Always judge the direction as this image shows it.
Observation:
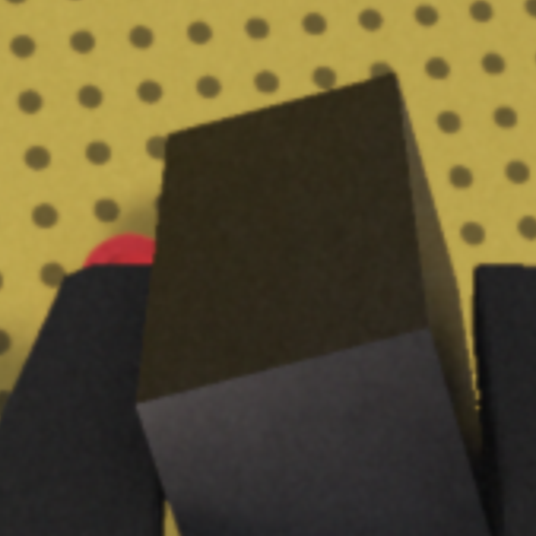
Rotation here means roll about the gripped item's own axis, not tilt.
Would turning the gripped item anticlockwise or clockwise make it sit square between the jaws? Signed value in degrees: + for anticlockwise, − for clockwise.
-16
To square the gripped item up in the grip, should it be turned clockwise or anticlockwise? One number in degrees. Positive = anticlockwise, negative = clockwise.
-16
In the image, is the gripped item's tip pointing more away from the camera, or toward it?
away
